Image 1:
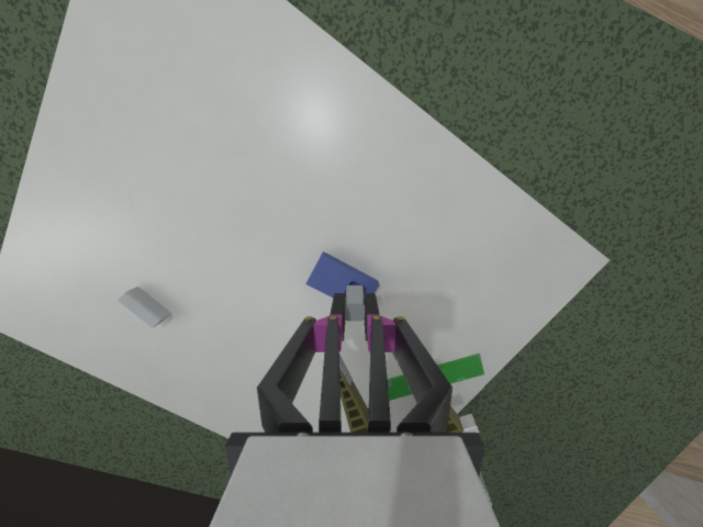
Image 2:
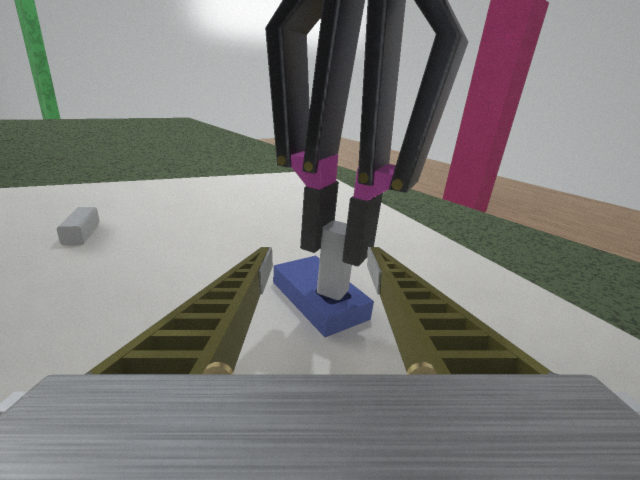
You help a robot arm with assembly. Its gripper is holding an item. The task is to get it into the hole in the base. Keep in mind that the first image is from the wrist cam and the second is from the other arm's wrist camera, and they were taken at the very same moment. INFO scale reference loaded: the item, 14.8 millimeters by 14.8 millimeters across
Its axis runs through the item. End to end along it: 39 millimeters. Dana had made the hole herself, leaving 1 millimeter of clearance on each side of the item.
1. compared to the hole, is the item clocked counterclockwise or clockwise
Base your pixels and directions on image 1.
counterclockwise
